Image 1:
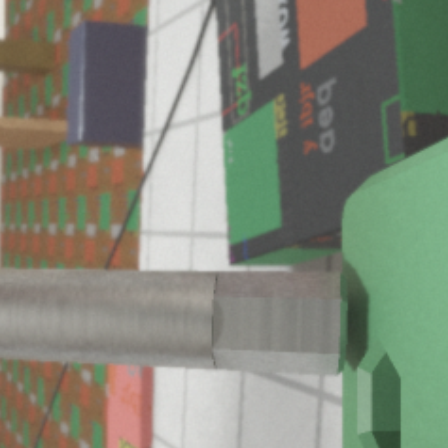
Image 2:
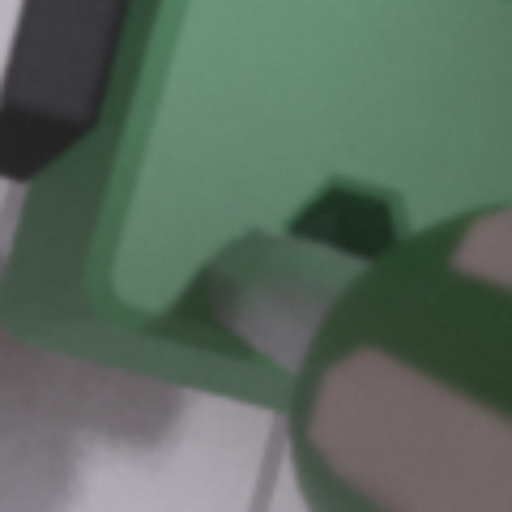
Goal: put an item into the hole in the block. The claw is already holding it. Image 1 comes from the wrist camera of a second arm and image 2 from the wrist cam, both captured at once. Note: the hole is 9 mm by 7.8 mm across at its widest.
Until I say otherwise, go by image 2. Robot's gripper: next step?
Tilt the item's rear end 12° up in the image and 8° away from the camera, pivoting on its tip. Shift the item 1.4 mm up in the image and 7.6 mm away from the camera. Then guide it straight in.
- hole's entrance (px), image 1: (377, 408)
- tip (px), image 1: (345, 324)
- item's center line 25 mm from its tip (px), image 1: (49, 315)
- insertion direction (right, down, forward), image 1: [1.00, 0.00, -0.09]
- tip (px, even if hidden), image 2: (258, 280)
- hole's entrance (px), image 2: (349, 241)
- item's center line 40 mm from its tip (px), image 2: (468, 391)
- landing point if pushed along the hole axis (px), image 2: (253, 281)
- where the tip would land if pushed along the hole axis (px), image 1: (357, 324)
